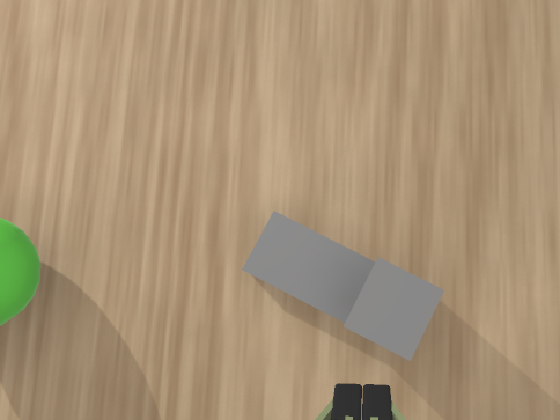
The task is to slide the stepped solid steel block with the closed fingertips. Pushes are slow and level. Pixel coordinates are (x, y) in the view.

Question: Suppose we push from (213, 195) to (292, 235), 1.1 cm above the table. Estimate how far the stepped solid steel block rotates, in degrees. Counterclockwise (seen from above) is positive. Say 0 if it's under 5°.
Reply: 0
